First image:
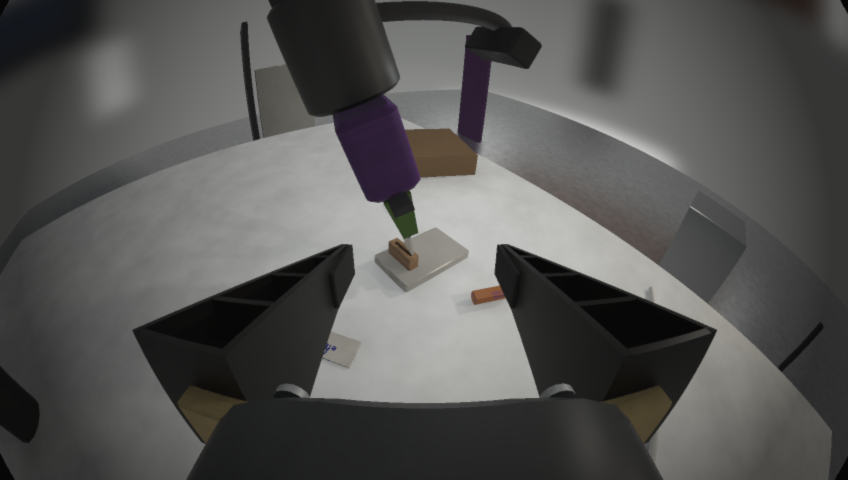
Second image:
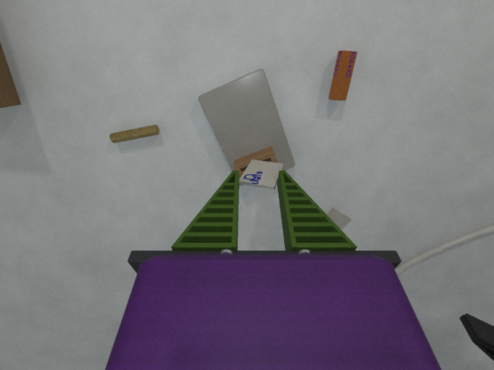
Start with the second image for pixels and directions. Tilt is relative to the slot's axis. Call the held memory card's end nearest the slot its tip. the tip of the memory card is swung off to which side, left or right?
right
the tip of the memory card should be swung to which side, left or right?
left
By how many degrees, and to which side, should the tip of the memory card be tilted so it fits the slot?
18.7° to the left
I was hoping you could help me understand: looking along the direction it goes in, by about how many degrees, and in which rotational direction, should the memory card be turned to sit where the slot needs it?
22.1° counterclockwise
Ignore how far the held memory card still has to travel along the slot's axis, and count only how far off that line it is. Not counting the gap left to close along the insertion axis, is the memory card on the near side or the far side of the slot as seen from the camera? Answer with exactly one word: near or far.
near
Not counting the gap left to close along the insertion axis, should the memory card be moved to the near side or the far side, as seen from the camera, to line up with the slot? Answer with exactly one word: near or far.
far
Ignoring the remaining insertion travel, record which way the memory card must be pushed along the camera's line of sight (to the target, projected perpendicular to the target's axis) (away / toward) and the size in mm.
Away, 2.1 mm
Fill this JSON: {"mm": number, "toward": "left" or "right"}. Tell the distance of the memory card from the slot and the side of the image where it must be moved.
{"mm": 9.1, "toward": "left"}
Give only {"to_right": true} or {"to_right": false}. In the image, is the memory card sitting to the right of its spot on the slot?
{"to_right": true}
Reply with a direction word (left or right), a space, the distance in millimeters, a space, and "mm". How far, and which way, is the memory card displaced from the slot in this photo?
right 9.1 mm
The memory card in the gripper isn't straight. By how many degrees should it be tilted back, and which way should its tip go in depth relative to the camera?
2.9°, tip away from the camera
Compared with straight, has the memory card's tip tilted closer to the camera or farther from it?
Closer to the camera.
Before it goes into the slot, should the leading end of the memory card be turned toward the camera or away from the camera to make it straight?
away
